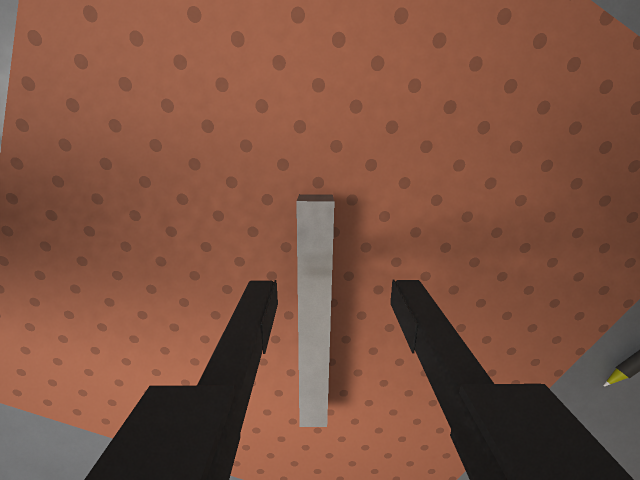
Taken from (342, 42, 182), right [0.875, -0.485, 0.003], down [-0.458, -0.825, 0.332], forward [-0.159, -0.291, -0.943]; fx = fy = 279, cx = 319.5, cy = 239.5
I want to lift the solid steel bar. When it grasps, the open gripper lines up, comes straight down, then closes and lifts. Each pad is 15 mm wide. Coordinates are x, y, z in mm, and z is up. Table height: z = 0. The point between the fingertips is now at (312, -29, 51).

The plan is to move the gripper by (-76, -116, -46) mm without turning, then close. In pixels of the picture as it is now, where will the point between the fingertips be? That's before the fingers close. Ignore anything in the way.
(317, 407)

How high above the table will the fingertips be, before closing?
5 mm

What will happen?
It swings in the fingers, since they grip too far from its center of mass.

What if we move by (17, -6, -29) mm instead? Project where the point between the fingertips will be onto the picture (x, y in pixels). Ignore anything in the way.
(360, 264)

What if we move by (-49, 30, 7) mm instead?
(222, 295)
